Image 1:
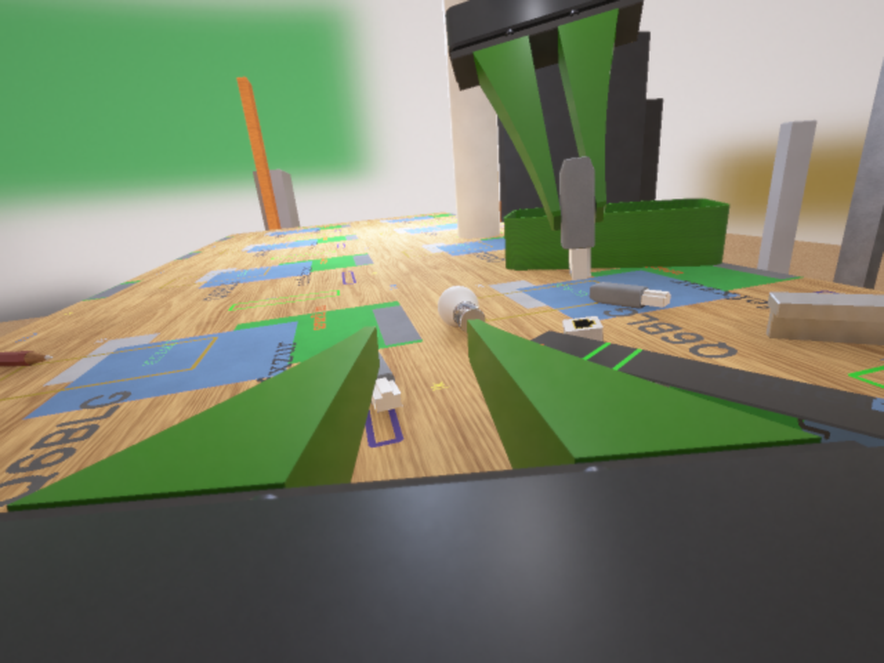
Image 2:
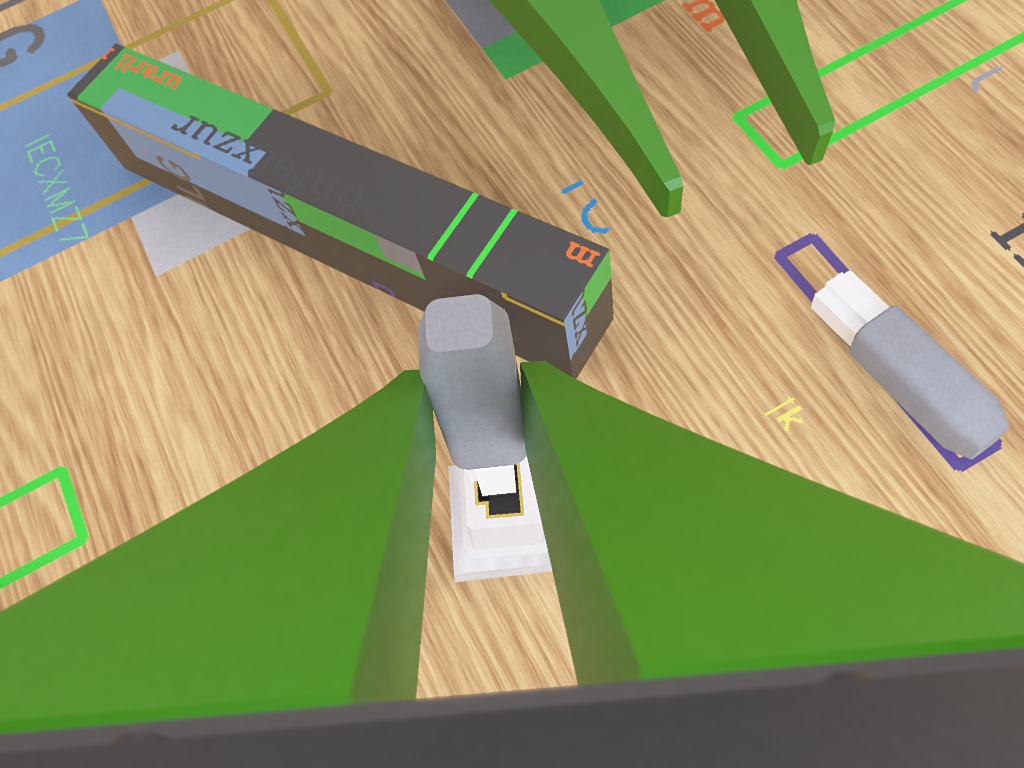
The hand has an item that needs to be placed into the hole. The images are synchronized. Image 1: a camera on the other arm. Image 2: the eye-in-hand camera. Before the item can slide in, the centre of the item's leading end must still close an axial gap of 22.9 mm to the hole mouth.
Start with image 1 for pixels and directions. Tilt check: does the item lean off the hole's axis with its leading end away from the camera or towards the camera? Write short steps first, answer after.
If it were straight, the item would be seen about 76° from end-on
It's seen about 74° from end-on
Its rear end leans 76 - 74 = 2° towards the camera, so its leading end points away from the camera
=> away
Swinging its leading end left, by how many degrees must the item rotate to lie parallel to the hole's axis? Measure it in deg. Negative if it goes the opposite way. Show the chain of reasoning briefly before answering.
Leading end at [578, 276]
50 mm back along its center line: [576, 166]
If it were straight, that would be at [568, 168]
The difference has a component of 8.1 px right
At about 2.39 px/mm, that's 8.1 / 2.39 = 3.4 mm
Its rear end leans asin(3.4 / 50) = 4° that way, so its leading end points left
=> -4
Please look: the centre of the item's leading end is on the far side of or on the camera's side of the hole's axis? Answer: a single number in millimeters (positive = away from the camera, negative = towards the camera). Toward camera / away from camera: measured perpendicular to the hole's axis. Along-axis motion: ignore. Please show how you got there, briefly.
Image 1: leading end at [578, 276], hole at [581, 323]
Image 2: leading end at [497, 467], hole at [503, 488]
Let g be the gap along the axis, d the offset away from image 1's camera, and s the offset to the right in image 1
s ≈ 0.2 mm
In image 1 it looks 22.8 mm out along the axis: 0.94 g + 0.34 d = 22.8
In image 2 it looks 4.3 mm out along the axis: 0.34 g - 0.93 d + 0.12 s = 4.3
Solving: g = 22.9 mm, d = 3.8 mm
=> 3.8
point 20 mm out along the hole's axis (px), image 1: [578, 284]
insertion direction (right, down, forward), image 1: [0.19, 0.93, 0.31]
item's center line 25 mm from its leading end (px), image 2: [482, 410]
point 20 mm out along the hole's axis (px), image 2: [499, 454]
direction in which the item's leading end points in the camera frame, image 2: [0.09, 0.48, 0.87]
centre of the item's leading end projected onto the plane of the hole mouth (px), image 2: [501, 505]
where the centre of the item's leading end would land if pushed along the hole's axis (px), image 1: [582, 321]
